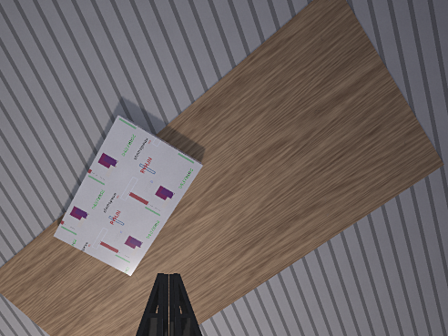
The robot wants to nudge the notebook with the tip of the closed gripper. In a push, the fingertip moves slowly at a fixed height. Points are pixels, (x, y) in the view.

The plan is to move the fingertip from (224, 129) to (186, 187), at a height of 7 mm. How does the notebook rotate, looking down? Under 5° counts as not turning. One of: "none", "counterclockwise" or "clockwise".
clockwise
